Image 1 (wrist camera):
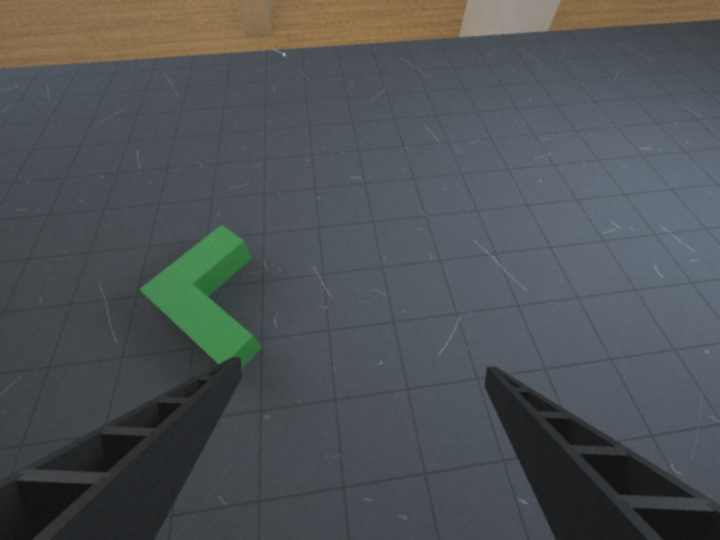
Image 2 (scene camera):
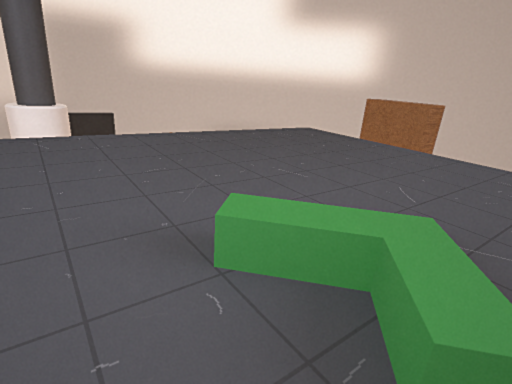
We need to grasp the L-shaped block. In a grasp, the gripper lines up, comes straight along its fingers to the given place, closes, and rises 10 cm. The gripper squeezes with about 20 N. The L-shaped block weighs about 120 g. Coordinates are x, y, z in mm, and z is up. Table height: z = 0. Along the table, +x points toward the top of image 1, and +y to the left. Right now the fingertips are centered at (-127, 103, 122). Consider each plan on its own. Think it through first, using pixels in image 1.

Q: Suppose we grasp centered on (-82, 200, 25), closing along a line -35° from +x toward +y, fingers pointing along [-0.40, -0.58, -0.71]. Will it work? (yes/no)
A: Open fingertips: (174, 405) and (278, 293)
Their height above the table: 25 mm
Way in: clear.
The fingers overlap it by 8 mm from their tips.
Width at the pads: 30 mm
Once gripped, the pads press on it head-on.
Weight: about 120 g
Center of mass: (205, 297)
The pads can hold that.
Answer: yes

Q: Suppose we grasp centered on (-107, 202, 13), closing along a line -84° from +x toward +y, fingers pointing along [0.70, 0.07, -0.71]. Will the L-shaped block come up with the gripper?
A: Open fingertips: (155, 390) and (298, 376)
Their height above the table: 13 mm
Way in: clear.
Between the pads: nothing. They close 7 mm to the side of it.
Answer: No.

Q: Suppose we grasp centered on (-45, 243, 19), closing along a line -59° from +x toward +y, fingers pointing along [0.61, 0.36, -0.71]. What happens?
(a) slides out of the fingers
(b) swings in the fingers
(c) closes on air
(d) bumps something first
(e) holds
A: Open fingertips: (125, 335) and (251, 276)
Their height above the table: 19 mm
Way in: clear.
The fingers overlap it by 17 mm from their tips.
Width at the pads: 40 mm
Once gripped, the pads press on it head-on.
Weight: about 120 g
Center of mass: (205, 297)
The pads can hold that.
Answer: e
